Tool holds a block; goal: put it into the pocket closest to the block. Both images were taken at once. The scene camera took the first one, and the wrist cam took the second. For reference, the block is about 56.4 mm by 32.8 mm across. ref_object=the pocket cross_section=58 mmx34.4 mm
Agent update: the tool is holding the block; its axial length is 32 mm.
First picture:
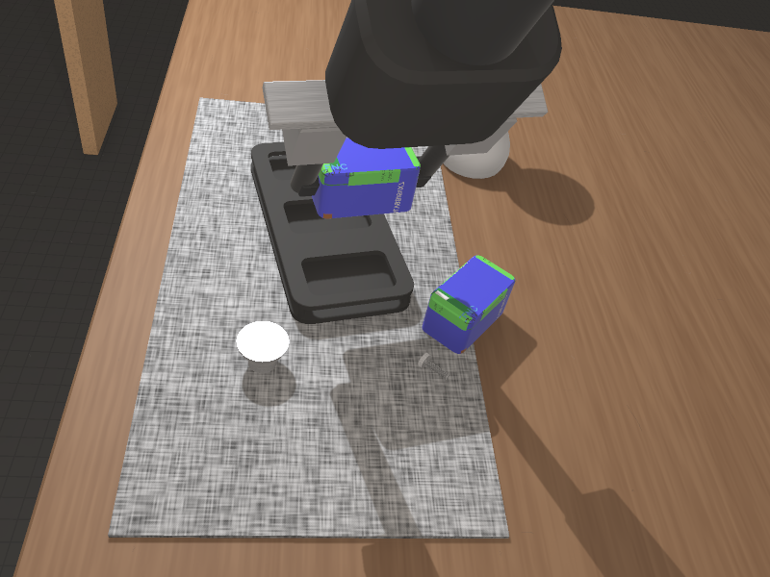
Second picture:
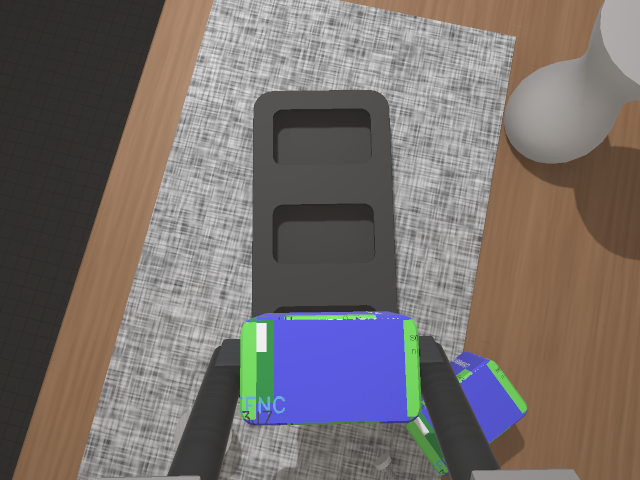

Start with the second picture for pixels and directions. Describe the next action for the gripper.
It's lined up and straight, so slide it straight in.
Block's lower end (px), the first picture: [359, 198]
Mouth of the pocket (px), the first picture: [348, 272]
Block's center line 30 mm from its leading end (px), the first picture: [366, 156]
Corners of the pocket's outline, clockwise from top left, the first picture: [299, 258], [383, 249], [398, 286], [311, 296]
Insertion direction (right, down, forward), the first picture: [-0.14, 0.68, 0.72]
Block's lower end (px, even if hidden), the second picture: [327, 354]
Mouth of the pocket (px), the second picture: [325, 337]
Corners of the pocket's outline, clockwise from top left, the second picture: [272, 306], [377, 304], [379, 369], [272, 370]
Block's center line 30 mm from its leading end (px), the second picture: [330, 368]
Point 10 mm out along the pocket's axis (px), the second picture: [325, 339]
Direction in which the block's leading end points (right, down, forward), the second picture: [-0.01, 0.14, 0.99]
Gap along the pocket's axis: 62.5 mm
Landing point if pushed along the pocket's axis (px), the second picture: [324, 337]
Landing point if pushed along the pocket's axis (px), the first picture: [348, 272]
